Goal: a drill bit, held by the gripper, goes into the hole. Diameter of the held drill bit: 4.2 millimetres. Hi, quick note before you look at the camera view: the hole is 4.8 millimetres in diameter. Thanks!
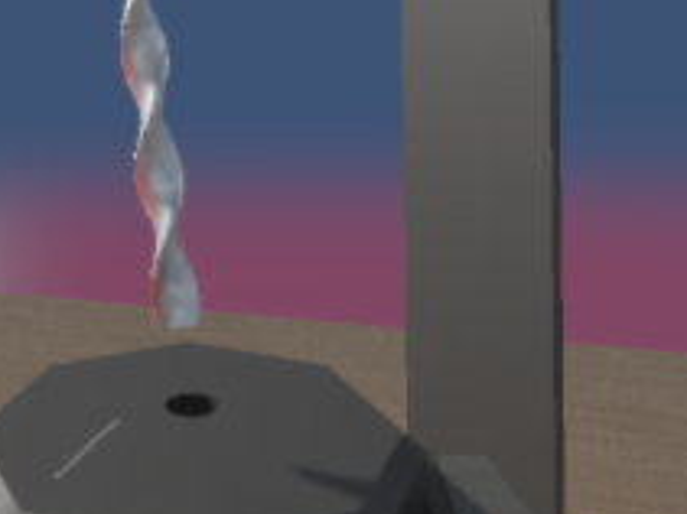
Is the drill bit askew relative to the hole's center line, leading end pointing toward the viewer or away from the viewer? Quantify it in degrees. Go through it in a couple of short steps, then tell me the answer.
If it were straight, the drill bit would be seen about 66° from end-on
It's seen about 86° from end-on
Its tail end leans 86 - 66 = 20° away from the viewer, so its leading end points toward the viewer
Final answer: 20° toward

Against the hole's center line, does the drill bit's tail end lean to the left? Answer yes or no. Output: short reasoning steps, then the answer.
Leading end at (178, 326)
20 mm back along its center line: (149, 93)
If it were straight, that would be at (178, 98)
The difference has a component of 30.3 px to the left
At about 11.89 px/mm, that's 30.3 / 11.89 = 2.5 mm
Its tail end leans asin(2.5 / 20) = 7° that way, so its leading end points to the right
Final answer: Yes

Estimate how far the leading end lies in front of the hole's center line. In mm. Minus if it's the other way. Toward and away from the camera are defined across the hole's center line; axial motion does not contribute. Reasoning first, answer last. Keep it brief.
Leading end at (178, 326), hole at (191, 405)
Gap along the axis ≈ 9.6 mm
Pushed straight in, it lands at (178, 431)
Its miss has a component of 26.1 px toward the viewer
Scale that way ≈ 5.35 px/mm
Offset = 26.1 / 5.35 = 4.9 mm
Final answer: 4.9

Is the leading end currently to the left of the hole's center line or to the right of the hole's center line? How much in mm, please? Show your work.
Leading end at (178, 326), hole at (191, 405)
Gap along the axis ≈ 9.6 mm
Pushed straight in, it lands at (178, 431)
Its miss has a component of 12.7 px to the left
Scale that way ≈ 11.41 px/mm
Offset = 12.7 / 11.41 = 1.1 mm
Final answer: 1.1 mm left

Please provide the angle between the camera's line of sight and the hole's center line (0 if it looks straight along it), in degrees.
63

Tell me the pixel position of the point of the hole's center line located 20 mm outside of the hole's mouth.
(191, 191)

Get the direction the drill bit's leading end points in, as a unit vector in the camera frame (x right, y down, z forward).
[0.13, 0.98, -0.12]
